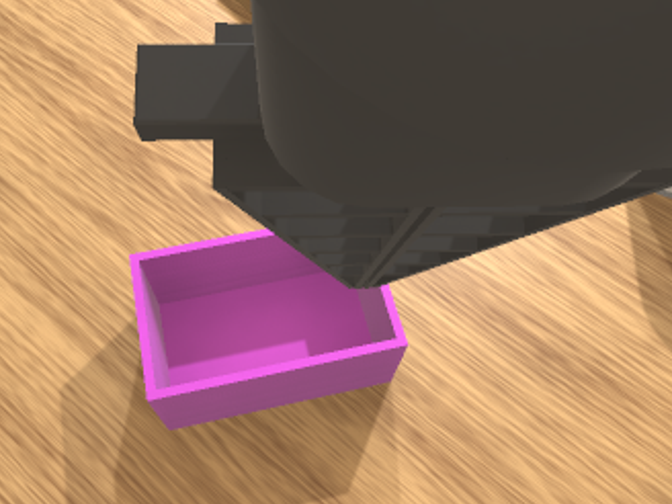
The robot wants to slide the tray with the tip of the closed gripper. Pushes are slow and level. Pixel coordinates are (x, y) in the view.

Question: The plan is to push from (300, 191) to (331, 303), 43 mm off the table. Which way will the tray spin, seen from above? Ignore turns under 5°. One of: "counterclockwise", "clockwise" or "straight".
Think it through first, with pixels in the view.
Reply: In the view, it goes mostly down.
The center of mass is at (266, 325). Projected to the push's height, it's at (264, 305).
The push's line passes right of the center of mass.
Pushing down, right of the center of mass, turns it clockwise.
Answer: clockwise
